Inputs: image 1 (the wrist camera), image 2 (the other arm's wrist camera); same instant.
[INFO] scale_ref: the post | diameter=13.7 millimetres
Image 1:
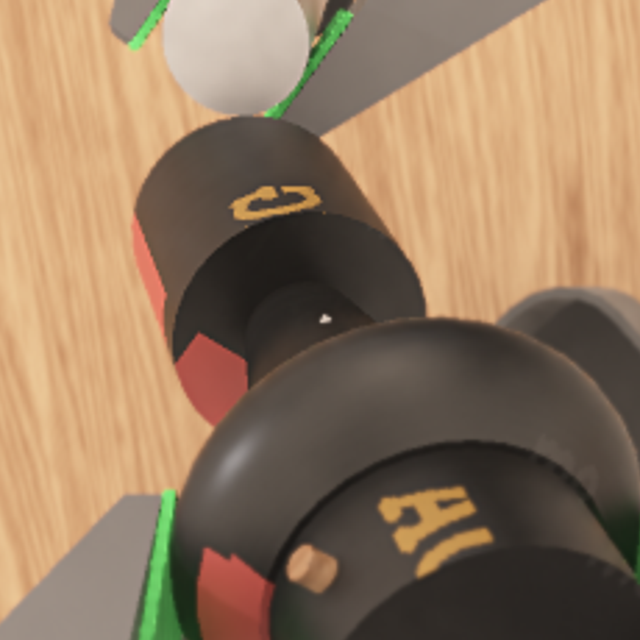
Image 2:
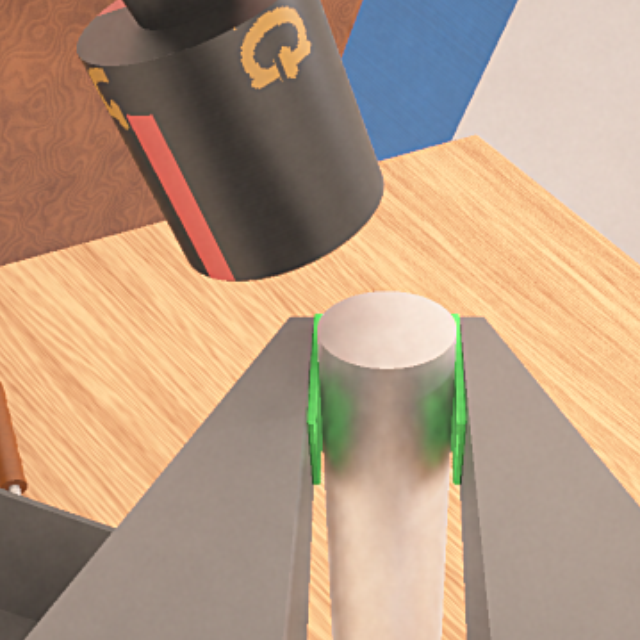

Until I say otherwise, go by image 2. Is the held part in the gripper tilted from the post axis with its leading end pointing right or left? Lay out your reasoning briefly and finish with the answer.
Leading end at (284,215)
20 mm back along its center line: (205,36)
If it were straight, that would be at (271,20)
The difference has a component of 66.1 px left
At about 10.94 px/mm, that's 66.1 / 10.94 = 6.0 mm
Its tail end leans asin(6.0 / 20) = 17° that way, so its leading end points right
=> right
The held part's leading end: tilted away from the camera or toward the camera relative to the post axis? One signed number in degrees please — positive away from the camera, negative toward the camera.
+4
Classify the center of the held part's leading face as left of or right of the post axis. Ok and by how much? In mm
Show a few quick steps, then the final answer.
Leading end at (284,215), post at (386,328)
Gap along the axis ≈ 5.9 mm
Pushed straight on, it lands at (287,265)
Its miss has a component of 96.8 px left
Scale that way ≈ 9.74 px/mm
Offset = 96.8 / 9.74 = 9.9 mm
=> left, 9.9 mm
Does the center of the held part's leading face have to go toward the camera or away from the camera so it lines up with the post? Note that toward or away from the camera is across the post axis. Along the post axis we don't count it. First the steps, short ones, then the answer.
Leading end at (284,215), post at (386,328)
Gap along the axis ≈ 5.9 mm
Pushed straight on, it lands at (287,265)
Its miss has a component of 65.4 px away from the camera
Scale that way ≈ 5.16 px/mm
Offset = 65.4 / 5.16 = 12.7 mm
=> toward
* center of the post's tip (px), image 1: (235,40)
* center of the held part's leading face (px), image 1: (246,229)
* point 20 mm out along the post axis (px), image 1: (211,84)
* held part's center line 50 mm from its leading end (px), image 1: (386,499)
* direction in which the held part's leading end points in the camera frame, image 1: [-0.28, -0.58, 0.77]
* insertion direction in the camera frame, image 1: [0.00, -0.50, 0.87]
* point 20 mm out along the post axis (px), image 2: (386,134)
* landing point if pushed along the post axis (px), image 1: (252,212)
